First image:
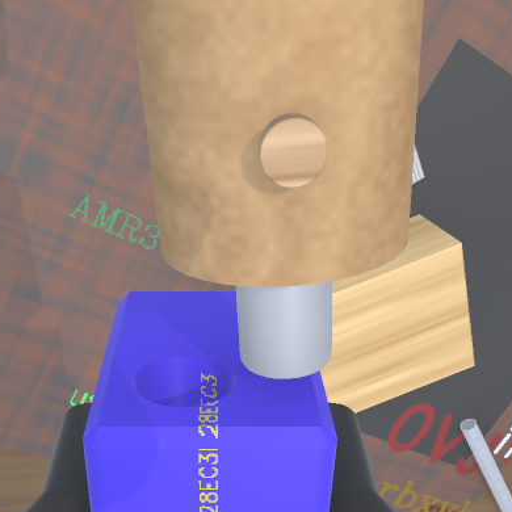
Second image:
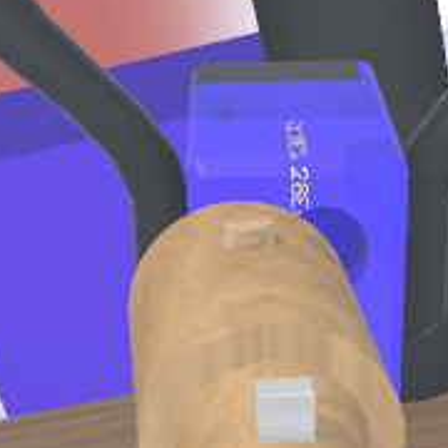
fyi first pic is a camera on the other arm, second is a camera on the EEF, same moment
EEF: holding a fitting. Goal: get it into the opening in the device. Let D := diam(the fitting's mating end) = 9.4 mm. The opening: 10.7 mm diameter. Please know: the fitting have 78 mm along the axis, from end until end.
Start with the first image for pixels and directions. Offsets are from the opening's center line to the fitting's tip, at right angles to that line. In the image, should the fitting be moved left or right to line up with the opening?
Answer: Left
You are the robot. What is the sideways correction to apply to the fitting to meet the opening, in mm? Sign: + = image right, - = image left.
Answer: -10.6 mm
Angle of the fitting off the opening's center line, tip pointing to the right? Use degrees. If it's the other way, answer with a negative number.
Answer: +5
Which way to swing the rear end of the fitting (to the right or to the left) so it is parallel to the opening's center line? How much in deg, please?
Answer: 5 deg right
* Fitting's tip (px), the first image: (285, 357)
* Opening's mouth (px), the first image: (184, 380)
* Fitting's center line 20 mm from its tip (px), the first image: (280, 160)
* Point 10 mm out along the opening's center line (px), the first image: (182, 292)
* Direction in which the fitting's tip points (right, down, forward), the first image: [0.08, 0.85, 0.53]
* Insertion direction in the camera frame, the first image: [0.00, 0.85, 0.53]
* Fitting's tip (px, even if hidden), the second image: (229, 265)
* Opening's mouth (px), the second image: (322, 253)
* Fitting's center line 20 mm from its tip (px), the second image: (247, 339)
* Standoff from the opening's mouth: 2.7 mm
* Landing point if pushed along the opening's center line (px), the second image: (229, 257)
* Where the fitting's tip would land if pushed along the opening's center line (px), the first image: (284, 379)
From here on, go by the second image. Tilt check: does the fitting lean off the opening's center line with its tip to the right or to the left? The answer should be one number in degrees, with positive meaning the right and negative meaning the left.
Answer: -5
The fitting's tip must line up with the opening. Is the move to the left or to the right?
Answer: Right
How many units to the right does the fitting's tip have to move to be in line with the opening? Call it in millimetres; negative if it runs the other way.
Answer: +10.6
